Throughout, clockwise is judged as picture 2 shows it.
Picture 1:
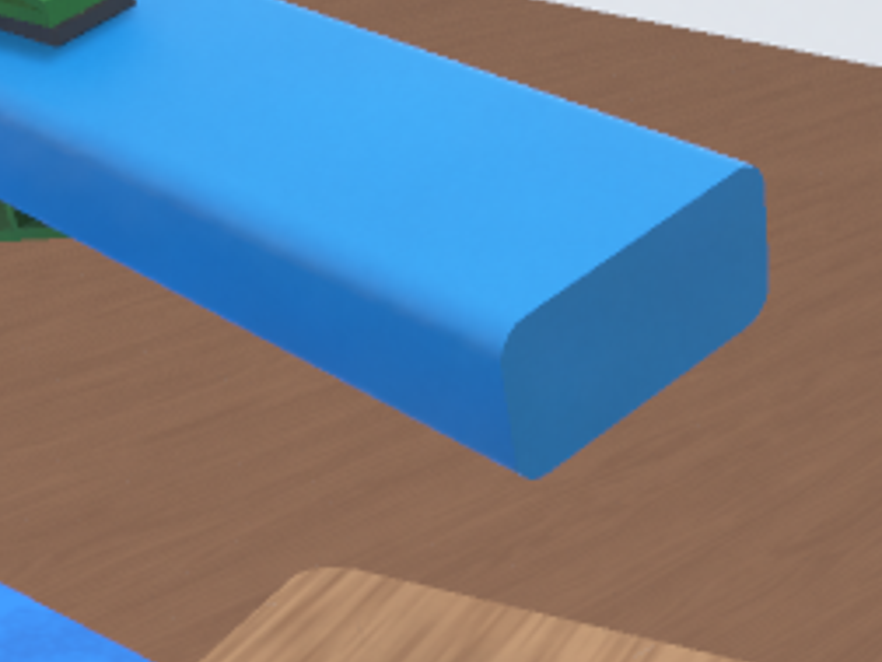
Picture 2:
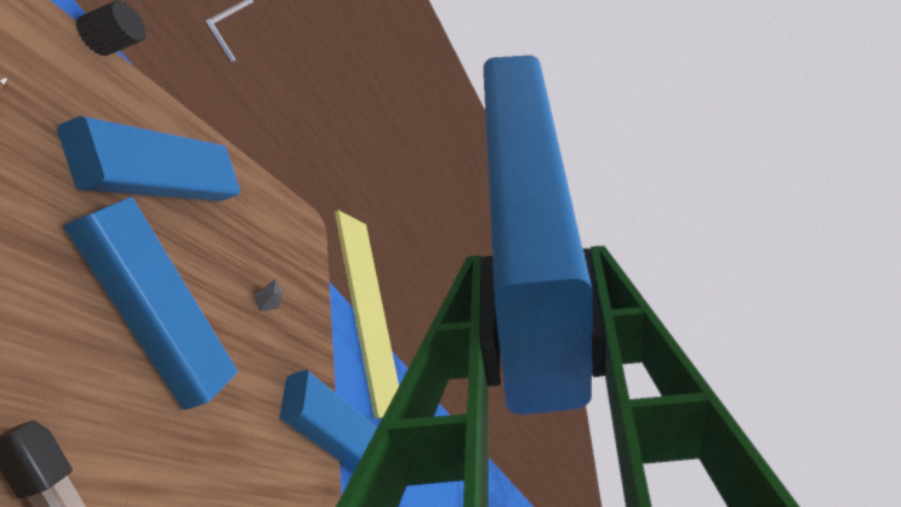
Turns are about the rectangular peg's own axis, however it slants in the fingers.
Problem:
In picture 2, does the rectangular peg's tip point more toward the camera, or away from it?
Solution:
Away

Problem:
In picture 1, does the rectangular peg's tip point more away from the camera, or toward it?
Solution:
Toward

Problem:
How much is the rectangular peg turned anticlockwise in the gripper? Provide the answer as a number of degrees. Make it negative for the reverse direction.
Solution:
-1
